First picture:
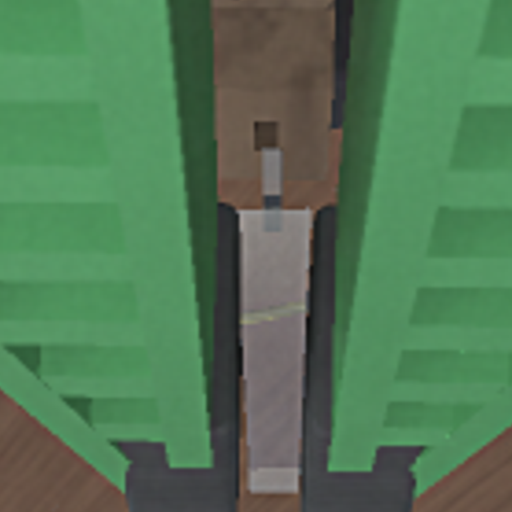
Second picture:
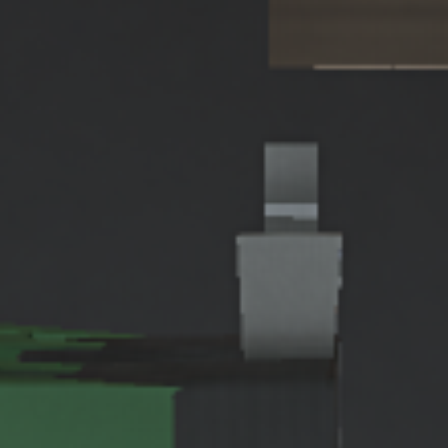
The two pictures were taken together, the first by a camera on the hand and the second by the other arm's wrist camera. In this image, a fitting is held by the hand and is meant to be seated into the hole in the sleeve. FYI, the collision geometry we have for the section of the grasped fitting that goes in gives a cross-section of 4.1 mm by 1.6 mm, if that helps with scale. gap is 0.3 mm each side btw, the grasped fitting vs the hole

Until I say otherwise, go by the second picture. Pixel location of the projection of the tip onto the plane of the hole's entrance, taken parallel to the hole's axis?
x=292, y=67
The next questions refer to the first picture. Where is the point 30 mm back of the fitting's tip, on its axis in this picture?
x=273, y=474
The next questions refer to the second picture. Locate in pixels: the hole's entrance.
x=364, y=67
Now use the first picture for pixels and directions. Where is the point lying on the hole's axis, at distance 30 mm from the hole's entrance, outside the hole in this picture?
x=257, y=435
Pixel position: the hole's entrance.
x=266, y=136
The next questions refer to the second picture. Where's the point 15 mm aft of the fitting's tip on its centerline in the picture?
x=290, y=331
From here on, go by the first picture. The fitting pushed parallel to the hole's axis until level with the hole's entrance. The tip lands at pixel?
x=273, y=100
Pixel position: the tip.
x=271, y=161
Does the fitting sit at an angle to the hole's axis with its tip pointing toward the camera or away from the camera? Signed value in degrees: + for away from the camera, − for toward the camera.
0.0
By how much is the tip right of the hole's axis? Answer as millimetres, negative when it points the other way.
0.6
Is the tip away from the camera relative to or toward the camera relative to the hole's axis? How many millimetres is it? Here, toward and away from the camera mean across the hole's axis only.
toward, 5.6 mm
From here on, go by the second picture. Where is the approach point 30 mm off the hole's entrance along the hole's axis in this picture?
x=358, y=439
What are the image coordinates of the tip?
x=291, y=144
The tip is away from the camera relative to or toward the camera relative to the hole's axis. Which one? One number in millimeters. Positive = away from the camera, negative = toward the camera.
-0.5
